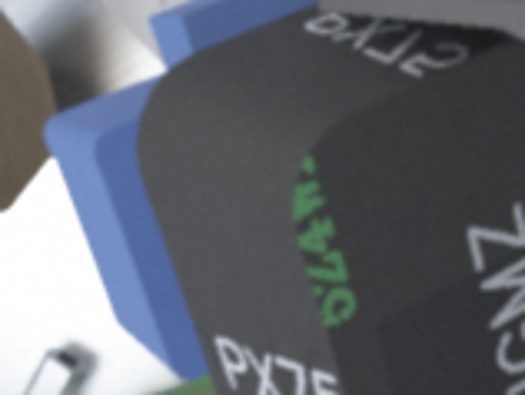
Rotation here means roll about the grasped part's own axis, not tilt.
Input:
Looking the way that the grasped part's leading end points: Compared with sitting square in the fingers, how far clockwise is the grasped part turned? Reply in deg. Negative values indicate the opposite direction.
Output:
-15.6
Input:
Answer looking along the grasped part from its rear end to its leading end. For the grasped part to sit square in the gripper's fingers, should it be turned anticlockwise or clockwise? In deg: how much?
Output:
15.6° clockwise
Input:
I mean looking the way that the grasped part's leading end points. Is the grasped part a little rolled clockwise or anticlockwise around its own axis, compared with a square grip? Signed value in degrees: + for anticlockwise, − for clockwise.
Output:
15.6
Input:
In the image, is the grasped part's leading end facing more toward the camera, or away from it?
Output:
away
